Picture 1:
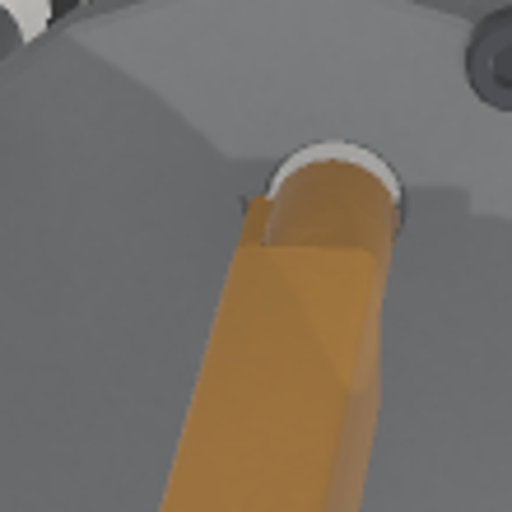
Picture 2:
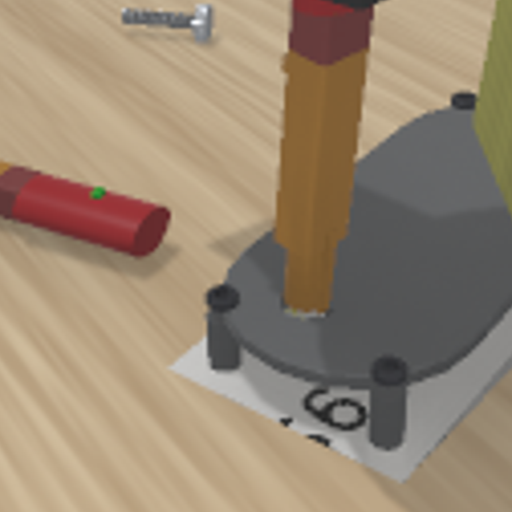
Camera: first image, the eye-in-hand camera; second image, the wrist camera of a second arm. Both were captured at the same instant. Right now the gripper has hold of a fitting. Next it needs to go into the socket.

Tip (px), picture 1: [335, 213]
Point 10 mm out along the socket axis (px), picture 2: [303, 244]
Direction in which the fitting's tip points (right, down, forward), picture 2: [-0.04, 0.82, 0.57]
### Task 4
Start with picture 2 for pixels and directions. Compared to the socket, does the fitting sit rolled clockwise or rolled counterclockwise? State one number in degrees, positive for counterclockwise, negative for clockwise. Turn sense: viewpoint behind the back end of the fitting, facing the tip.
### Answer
-9
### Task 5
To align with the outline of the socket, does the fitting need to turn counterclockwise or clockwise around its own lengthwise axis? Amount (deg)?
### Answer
9° counterclockwise
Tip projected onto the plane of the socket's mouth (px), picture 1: [335, 206]
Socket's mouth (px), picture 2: [304, 302]
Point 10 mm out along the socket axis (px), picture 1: [328, 308]
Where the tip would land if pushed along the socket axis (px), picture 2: [304, 302]
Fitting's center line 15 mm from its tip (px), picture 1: [295, 378]
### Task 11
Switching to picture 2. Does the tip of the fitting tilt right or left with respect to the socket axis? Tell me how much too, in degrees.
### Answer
4° left
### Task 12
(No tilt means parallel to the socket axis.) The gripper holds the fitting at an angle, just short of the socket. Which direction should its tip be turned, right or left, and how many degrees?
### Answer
Right, 4 degrees
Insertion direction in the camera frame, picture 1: [0.04, -0.59, 0.81]
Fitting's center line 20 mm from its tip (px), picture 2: [315, 182]
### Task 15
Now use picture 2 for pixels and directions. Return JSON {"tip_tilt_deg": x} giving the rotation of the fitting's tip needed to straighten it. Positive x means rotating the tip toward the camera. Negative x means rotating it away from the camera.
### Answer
{"tip_tilt_deg": 3}
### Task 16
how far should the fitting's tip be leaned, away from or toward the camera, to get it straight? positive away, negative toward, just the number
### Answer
-3°
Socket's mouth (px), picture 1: [334, 205]
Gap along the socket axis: 0.7 mm
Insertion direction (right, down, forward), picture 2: [0.03, 0.85, 0.53]
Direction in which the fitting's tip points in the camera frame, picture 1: [0.13, -0.60, 0.79]
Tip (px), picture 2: [304, 298]
